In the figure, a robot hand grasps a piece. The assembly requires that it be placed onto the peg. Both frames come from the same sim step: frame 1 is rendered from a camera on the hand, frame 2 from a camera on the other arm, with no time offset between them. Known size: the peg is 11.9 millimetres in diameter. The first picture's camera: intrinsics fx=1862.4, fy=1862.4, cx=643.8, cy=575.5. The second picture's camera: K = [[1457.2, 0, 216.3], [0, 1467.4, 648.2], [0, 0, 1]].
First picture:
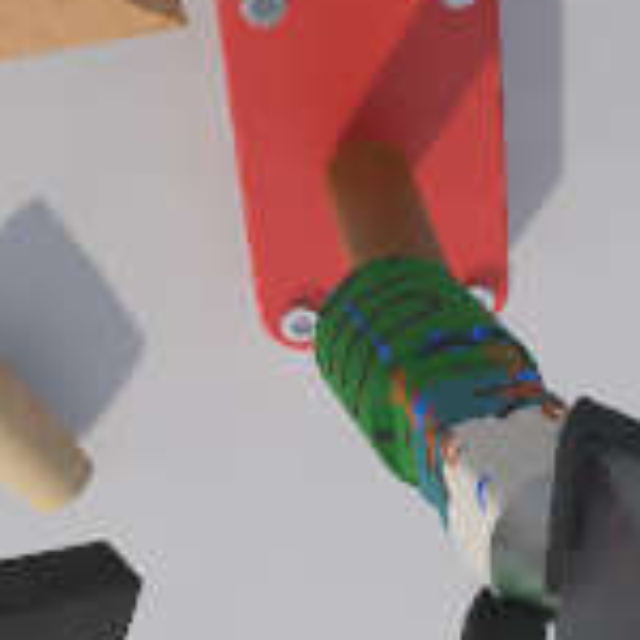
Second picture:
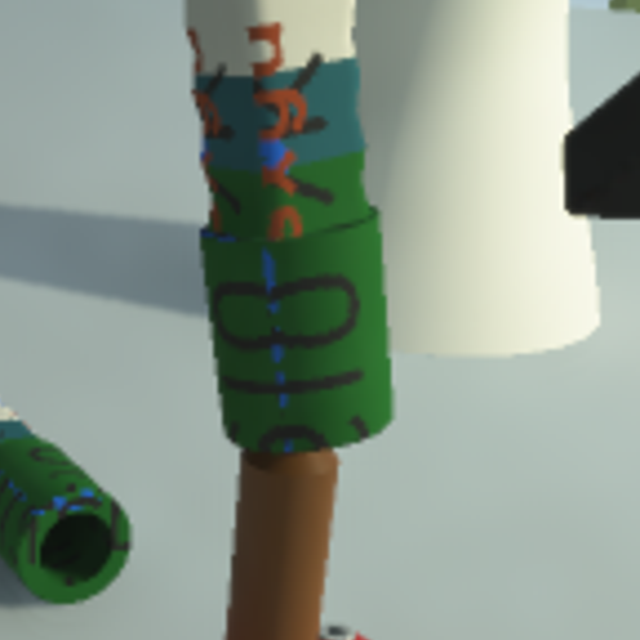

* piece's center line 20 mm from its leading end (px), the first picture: (450, 400)
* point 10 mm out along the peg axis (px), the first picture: (432, 361)
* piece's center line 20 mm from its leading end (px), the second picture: (291, 250)
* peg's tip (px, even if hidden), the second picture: (291, 440)
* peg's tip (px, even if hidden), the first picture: (417, 318)
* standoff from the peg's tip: 3 mm
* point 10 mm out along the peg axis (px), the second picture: (299, 359)
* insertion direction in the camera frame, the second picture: [-0.07, 0.87, 0.50]
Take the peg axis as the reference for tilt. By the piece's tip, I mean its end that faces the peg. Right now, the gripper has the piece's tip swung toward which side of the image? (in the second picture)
Right
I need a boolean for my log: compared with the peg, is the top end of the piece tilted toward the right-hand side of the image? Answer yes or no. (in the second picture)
no
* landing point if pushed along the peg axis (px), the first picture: (390, 321)
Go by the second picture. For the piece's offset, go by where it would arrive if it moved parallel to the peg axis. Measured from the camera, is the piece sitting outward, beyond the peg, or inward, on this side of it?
Inward
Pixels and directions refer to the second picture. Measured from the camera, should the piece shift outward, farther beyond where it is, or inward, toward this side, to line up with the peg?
Outward
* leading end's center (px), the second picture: (308, 424)
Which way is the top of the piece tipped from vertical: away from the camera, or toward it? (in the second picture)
away
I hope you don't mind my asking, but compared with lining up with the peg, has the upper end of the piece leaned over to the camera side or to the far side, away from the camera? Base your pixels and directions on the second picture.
Far side
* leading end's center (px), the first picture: (394, 334)
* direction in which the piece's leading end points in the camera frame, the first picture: [-0.41, -0.46, 0.79]
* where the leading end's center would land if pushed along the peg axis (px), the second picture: (306, 450)
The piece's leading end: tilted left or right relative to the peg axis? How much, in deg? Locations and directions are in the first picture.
10 degrees left
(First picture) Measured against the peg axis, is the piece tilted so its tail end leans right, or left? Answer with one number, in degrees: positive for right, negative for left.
10
